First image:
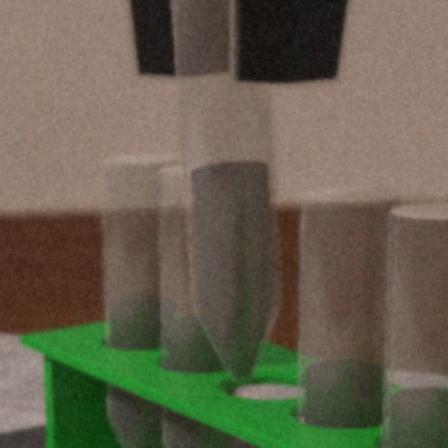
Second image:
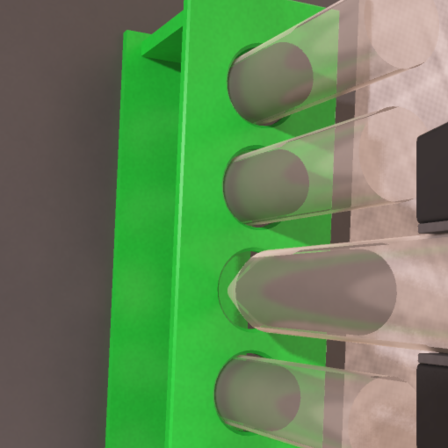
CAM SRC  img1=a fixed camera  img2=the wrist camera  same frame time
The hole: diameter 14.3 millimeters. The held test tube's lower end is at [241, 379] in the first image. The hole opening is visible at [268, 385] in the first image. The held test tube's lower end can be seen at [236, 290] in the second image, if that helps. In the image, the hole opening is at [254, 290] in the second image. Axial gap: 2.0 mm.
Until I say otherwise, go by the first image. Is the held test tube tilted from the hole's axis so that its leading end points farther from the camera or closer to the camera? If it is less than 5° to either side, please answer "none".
none

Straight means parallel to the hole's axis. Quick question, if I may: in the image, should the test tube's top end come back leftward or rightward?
It should come back 3° rightward.

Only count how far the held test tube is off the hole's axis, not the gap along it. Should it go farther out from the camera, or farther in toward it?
Farther out from the camera, 3 mm.

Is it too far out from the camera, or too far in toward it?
Too far in toward the camera, 3 mm.

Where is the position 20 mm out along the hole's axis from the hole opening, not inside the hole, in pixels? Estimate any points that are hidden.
[269, 258]

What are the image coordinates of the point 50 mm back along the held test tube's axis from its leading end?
[221, 45]

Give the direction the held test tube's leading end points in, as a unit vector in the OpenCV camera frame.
[0.12, 0.92, 0.36]

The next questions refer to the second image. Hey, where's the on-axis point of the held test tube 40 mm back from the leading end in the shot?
[402, 292]

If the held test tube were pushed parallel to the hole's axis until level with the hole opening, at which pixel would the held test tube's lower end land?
[229, 290]

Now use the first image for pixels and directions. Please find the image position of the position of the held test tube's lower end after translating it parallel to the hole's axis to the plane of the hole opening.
[241, 391]

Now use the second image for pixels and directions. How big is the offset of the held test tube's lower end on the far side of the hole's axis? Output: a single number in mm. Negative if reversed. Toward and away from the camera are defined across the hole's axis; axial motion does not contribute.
-5

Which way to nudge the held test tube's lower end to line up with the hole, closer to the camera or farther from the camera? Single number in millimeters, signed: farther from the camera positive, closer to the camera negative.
5
